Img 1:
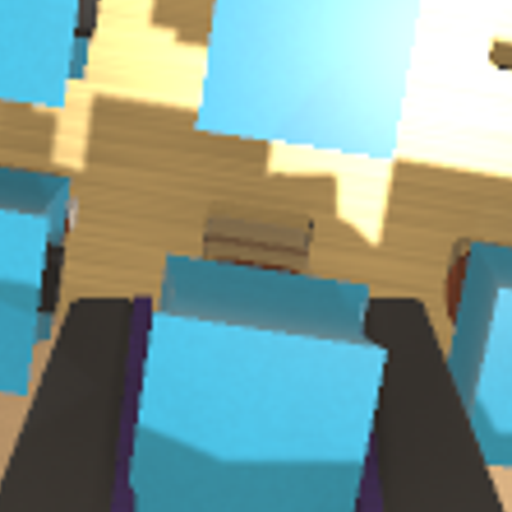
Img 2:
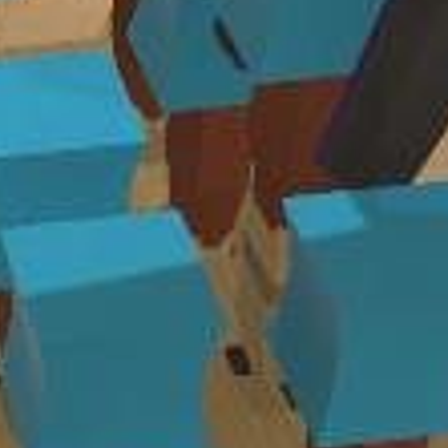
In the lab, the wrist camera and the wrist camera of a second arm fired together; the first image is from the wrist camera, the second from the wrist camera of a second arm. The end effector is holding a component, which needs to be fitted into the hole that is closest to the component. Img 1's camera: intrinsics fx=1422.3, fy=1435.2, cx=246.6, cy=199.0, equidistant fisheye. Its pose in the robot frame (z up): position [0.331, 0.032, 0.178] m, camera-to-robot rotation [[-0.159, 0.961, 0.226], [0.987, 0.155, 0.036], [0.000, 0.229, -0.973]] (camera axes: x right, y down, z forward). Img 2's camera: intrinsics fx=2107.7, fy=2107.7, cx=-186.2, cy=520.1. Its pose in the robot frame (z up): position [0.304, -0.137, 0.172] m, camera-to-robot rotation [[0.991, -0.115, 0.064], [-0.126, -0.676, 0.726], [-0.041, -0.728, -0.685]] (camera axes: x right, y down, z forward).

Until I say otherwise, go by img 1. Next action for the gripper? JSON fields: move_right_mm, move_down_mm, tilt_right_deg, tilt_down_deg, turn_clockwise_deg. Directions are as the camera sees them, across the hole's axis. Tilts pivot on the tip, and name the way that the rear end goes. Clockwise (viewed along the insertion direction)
{"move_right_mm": 0.5, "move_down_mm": 0.3, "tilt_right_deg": 0, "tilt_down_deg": 0, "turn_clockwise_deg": 0}

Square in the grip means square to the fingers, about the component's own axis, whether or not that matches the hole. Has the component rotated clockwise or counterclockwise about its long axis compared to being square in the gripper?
Clockwise
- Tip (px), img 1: (253, 234)
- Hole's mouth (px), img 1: (257, 233)
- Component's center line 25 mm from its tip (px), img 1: (253, 301)
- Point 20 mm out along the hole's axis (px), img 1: (259, 283)
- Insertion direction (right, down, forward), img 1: [0.00, -0.23, 0.97]
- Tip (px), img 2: (265, 366)
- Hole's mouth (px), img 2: (264, 377)
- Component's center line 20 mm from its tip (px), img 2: (287, 219)
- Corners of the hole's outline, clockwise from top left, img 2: (221, 346), (278, 340), (309, 408), (251, 415)
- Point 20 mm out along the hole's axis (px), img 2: (284, 230)
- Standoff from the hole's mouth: 1.9 mm
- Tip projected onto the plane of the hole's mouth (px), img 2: (263, 380)
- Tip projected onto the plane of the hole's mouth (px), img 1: (253, 230)
